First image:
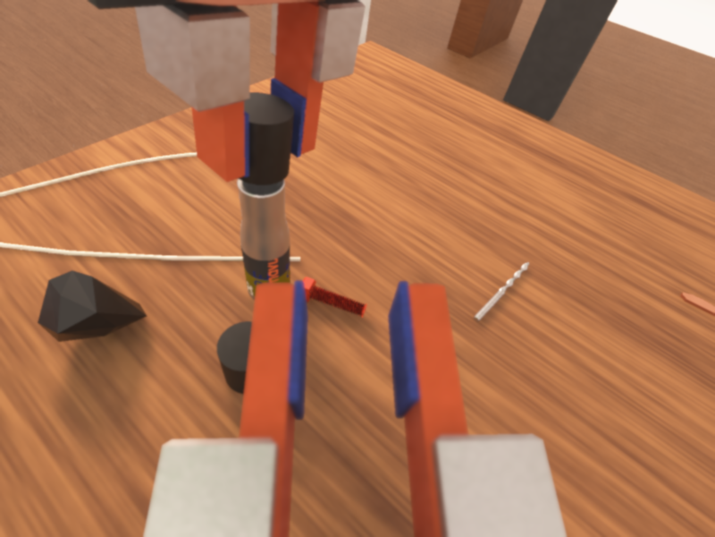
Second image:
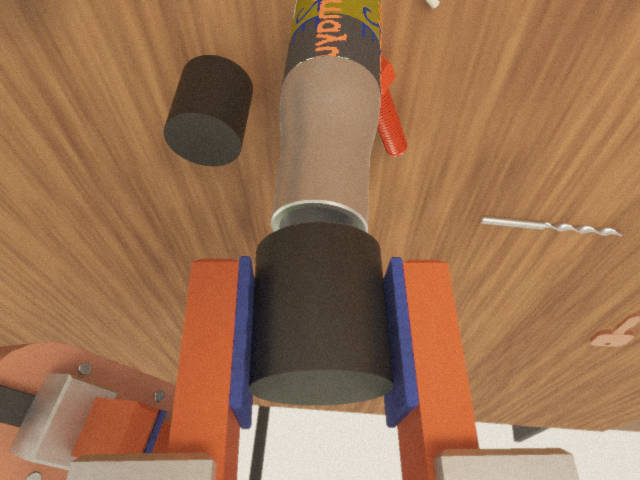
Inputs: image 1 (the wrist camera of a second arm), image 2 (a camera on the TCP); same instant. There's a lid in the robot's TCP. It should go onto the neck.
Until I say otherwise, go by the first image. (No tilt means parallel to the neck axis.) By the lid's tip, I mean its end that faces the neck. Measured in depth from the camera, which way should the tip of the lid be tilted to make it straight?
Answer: Away from the camera
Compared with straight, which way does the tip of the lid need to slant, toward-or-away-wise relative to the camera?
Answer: Away from the camera
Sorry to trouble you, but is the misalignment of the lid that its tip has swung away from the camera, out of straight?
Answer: No
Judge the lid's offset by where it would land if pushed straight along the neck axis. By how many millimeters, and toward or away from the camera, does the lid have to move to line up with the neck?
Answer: 0.8 mm toward the camera.
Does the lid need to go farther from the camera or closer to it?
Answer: Closer to the camera, by 0.8 mm.
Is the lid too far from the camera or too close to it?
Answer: Too far from the camera, by 0.8 mm.
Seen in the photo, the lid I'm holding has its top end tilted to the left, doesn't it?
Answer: No
